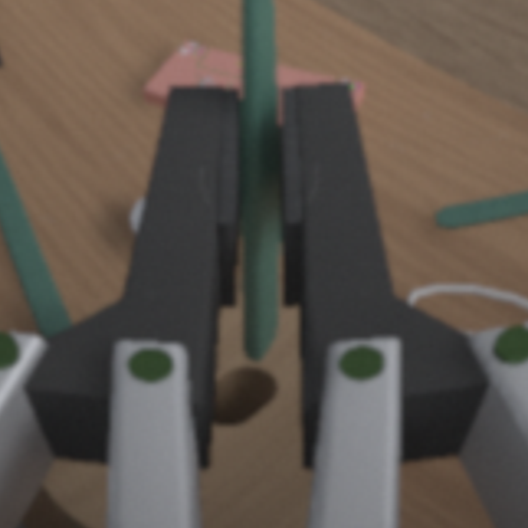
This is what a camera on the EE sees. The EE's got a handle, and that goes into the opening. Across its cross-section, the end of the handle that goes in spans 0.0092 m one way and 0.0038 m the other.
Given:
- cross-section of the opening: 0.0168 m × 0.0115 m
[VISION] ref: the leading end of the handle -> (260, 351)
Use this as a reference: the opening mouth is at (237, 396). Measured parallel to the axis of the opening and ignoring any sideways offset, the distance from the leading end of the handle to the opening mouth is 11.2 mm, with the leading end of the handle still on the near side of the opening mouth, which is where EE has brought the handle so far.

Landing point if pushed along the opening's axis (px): (260, 374)
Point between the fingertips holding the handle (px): (260, 135)
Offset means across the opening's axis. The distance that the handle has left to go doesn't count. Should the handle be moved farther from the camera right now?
No
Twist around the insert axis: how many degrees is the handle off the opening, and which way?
15°, counterclockwise
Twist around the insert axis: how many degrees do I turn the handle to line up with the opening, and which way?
15°, clockwise
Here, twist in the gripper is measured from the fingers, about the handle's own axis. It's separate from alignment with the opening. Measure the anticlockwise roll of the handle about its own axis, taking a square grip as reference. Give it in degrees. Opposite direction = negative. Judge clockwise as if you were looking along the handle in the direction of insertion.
-25
